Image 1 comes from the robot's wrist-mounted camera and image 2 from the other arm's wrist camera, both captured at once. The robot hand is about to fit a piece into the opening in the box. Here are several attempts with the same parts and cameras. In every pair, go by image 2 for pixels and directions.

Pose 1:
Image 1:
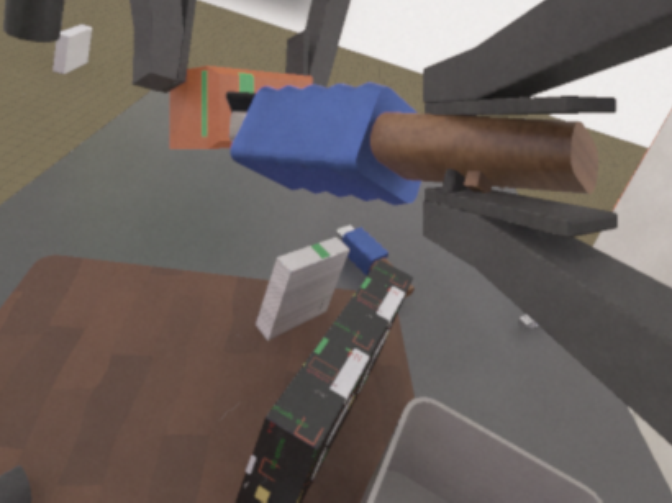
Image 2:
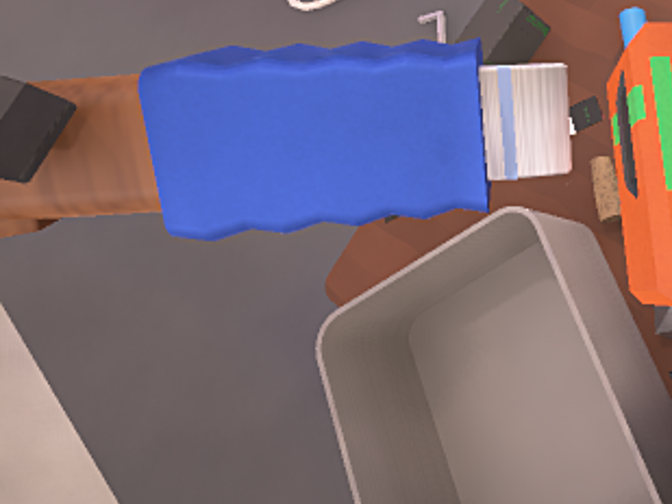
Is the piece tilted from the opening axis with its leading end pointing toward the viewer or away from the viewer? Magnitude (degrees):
Toward, 3°
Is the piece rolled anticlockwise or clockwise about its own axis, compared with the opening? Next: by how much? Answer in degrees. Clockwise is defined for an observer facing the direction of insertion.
Clockwise, 27°
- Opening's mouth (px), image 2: (625, 137)

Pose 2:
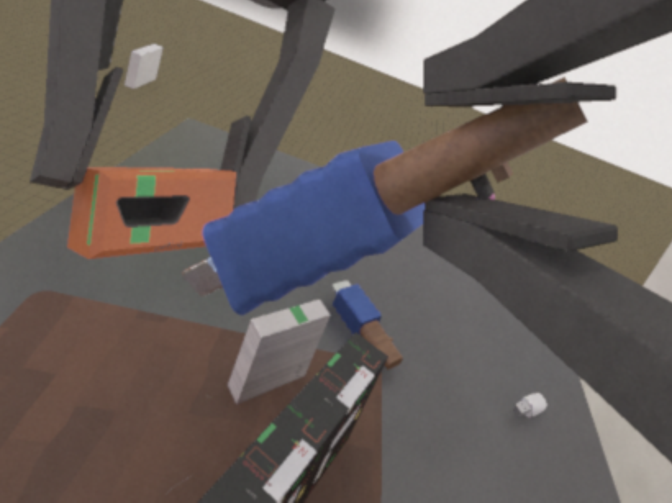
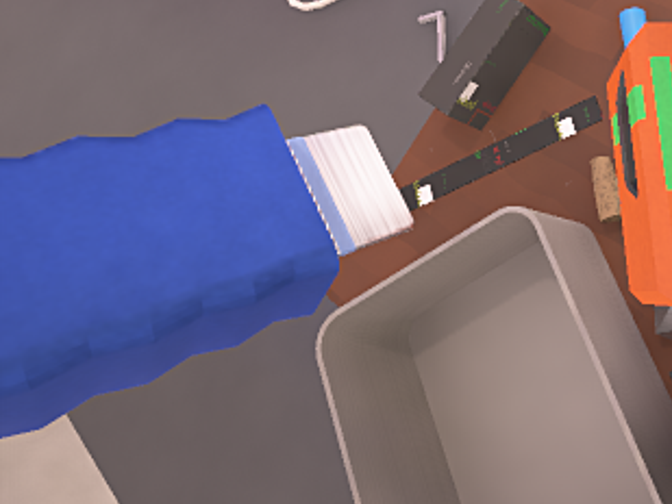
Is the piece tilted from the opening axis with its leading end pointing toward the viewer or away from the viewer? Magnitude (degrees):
Away, 31°
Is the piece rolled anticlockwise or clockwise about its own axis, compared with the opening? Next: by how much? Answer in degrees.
Anticlockwise, 13°
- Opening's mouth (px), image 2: (625, 137)

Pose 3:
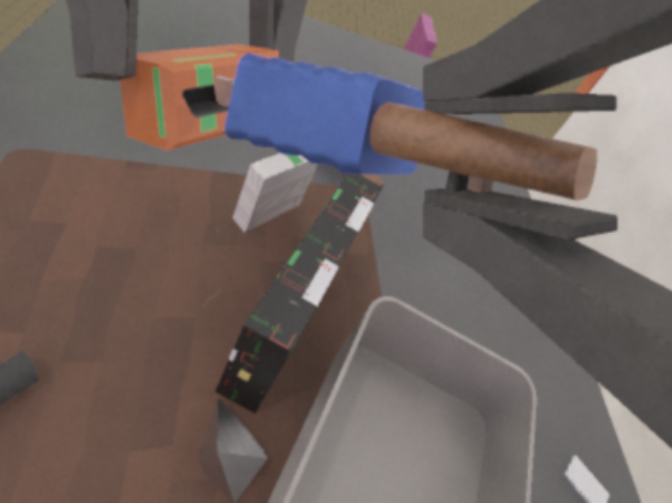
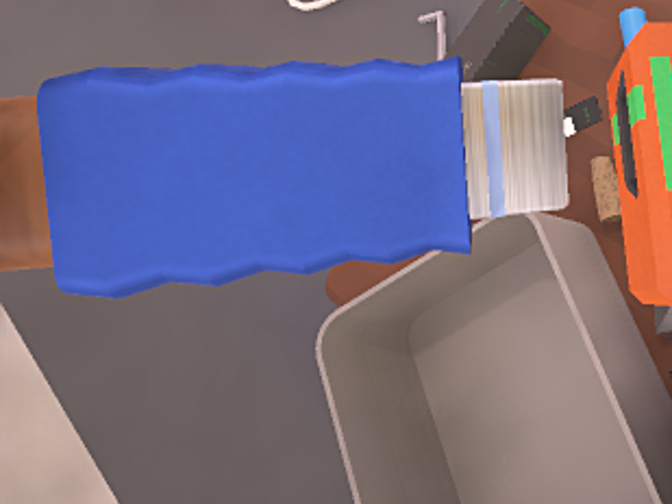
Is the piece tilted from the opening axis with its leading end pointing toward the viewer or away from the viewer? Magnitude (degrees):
0°
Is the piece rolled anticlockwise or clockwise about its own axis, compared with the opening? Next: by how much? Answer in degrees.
Clockwise, 18°
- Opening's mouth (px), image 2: (625, 137)

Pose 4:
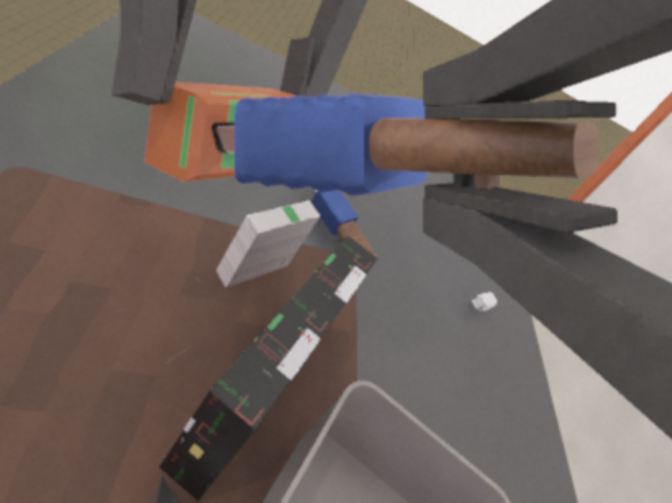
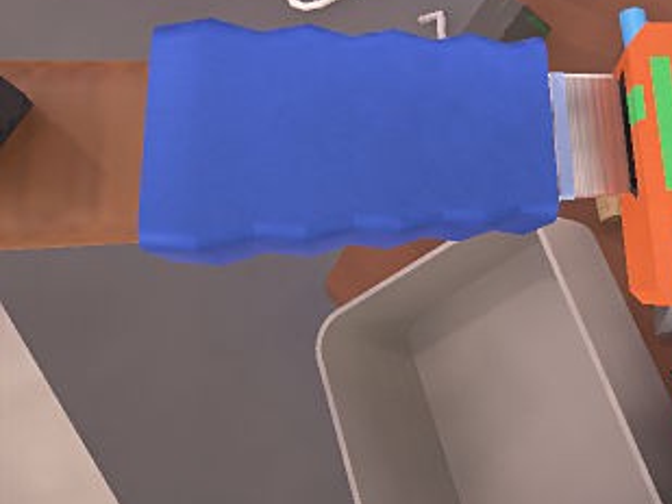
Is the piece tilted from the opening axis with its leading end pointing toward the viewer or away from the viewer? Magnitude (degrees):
Away, 12°
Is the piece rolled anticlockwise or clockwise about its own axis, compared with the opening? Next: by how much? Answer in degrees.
0°
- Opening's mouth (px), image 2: (625, 137)

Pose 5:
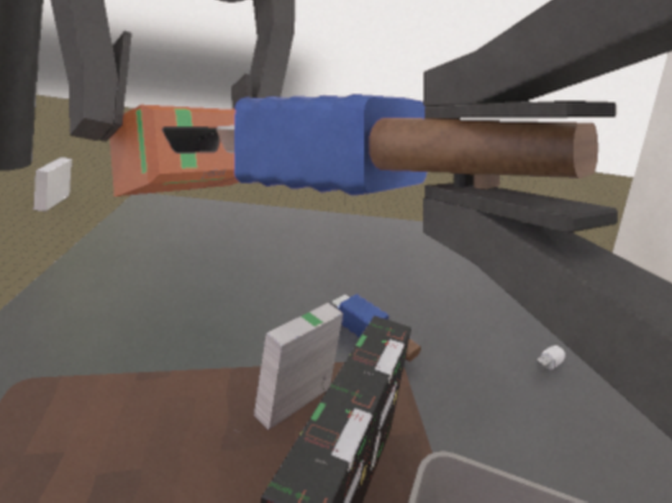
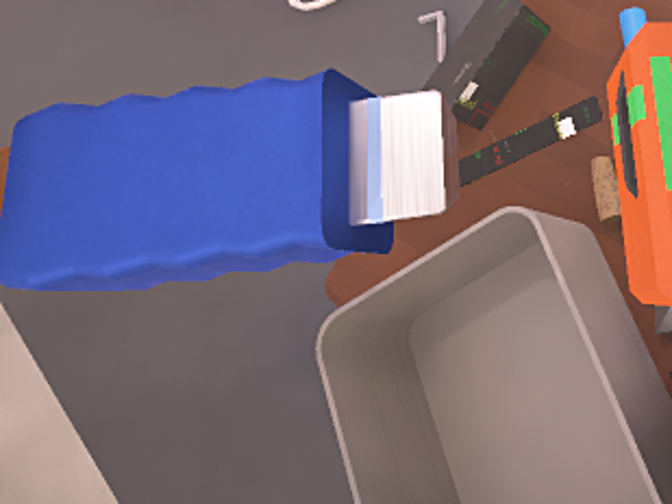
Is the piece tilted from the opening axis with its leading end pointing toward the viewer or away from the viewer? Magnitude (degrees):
Toward, 15°
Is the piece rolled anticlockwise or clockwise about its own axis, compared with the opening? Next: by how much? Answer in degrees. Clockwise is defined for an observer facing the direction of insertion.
Anticlockwise, 2°
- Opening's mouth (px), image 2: (625, 137)

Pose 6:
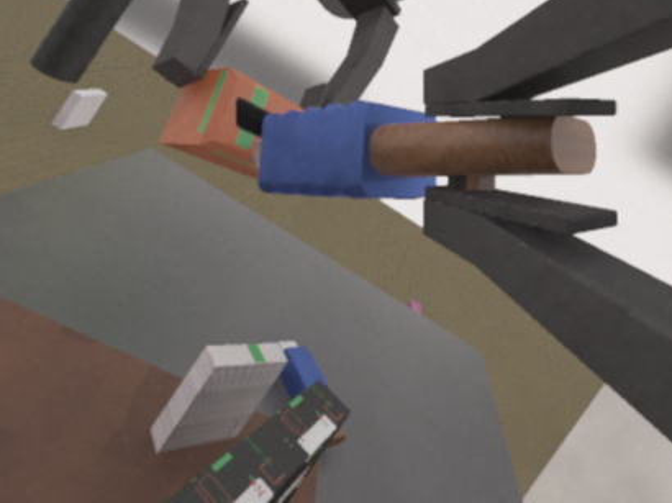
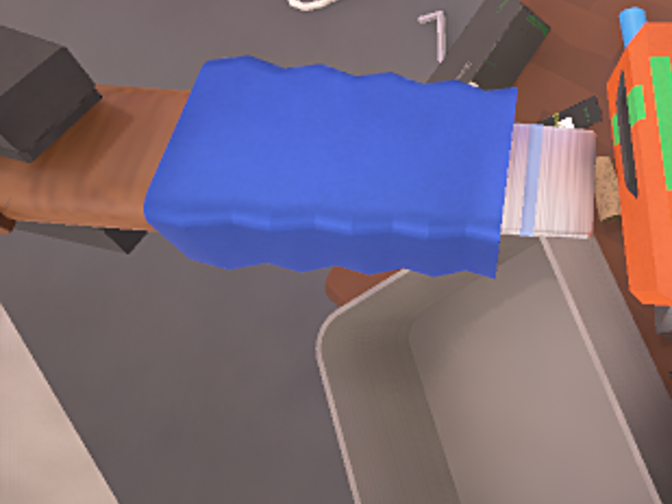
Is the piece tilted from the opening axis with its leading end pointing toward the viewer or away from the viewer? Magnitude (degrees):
Toward, 2°
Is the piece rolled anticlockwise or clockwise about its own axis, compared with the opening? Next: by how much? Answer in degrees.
Anticlockwise, 15°
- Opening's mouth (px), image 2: (625, 137)
